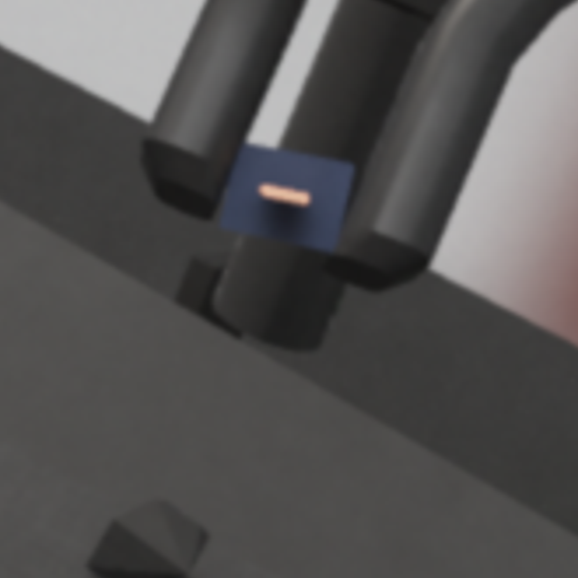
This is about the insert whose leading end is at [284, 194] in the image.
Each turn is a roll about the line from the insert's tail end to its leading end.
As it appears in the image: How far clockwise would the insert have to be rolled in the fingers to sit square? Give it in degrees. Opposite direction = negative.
11.1

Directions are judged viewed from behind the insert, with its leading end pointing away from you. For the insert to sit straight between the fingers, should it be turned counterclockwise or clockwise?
counterclockwise

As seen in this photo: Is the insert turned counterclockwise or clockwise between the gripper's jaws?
counterclockwise
